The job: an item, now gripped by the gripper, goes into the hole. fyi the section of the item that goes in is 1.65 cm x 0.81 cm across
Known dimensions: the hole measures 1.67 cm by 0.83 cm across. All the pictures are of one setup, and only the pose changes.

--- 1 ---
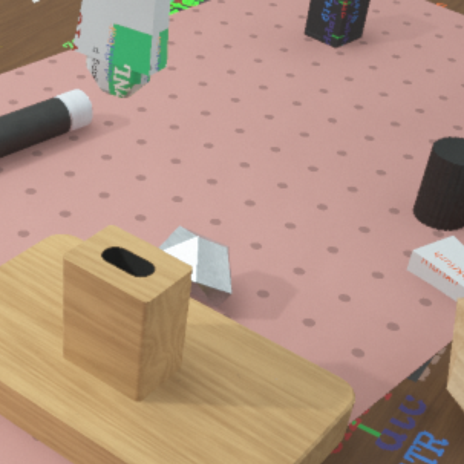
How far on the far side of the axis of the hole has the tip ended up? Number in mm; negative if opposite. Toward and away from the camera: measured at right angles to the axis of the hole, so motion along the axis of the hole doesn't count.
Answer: 4.7
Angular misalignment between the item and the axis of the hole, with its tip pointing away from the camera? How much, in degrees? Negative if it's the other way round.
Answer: -6
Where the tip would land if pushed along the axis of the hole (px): [108, 250]

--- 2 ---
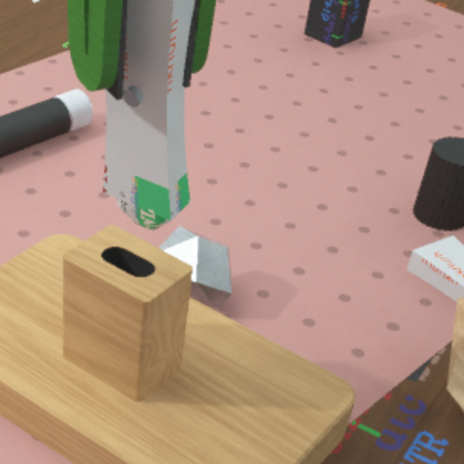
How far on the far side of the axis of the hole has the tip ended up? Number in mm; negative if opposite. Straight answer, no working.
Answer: -3.0
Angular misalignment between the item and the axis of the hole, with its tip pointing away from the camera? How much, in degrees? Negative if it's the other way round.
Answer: 5
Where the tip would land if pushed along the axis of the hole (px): [142, 269]

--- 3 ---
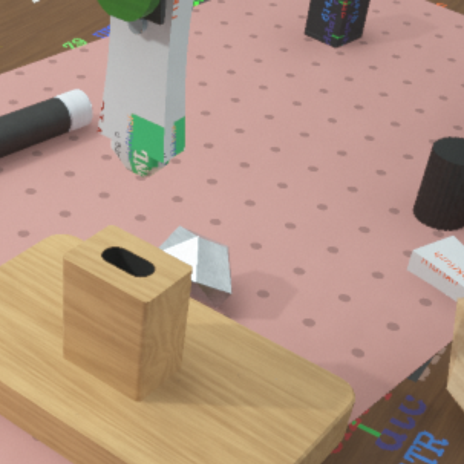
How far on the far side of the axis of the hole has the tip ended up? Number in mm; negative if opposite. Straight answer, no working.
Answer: 1.9
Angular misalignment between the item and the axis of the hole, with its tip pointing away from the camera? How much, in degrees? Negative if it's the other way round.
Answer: 0
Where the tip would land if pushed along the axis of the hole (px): [133, 258]

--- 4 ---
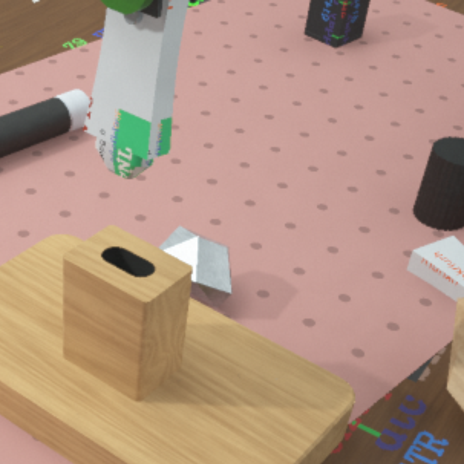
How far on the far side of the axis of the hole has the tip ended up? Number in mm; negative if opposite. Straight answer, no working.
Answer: -0.6
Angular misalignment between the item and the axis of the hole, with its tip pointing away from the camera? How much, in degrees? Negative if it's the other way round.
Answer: -9
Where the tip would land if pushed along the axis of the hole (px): [116, 262]
